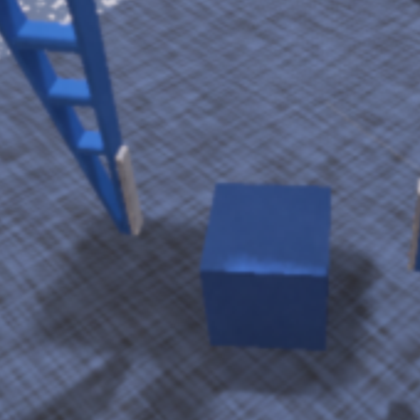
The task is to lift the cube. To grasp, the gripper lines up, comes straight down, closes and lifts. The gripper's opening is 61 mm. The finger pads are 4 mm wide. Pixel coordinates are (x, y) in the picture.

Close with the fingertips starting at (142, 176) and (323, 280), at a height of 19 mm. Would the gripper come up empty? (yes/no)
yes
